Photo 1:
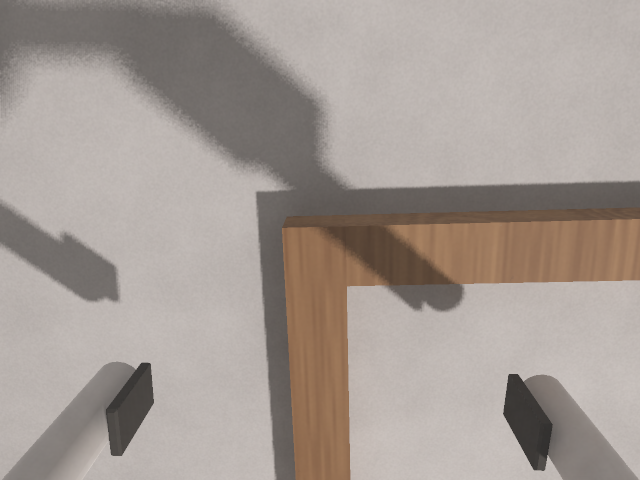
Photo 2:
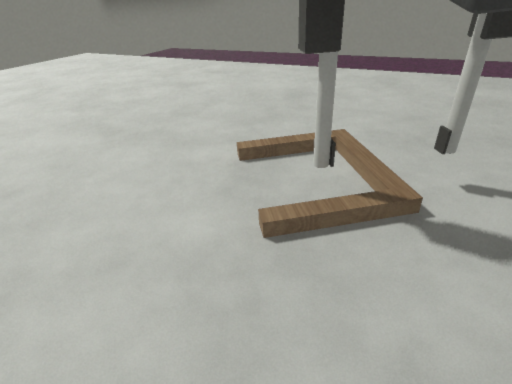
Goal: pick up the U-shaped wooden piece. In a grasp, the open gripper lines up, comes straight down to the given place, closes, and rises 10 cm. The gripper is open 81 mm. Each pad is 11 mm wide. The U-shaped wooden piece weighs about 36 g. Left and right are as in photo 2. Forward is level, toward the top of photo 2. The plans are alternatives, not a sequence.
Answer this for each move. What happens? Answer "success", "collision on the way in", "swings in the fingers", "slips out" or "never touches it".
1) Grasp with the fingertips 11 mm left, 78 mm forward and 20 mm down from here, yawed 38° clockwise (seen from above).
slips out
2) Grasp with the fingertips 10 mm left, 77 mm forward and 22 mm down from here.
collision on the way in
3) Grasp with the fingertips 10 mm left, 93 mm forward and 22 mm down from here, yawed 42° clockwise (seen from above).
slips out
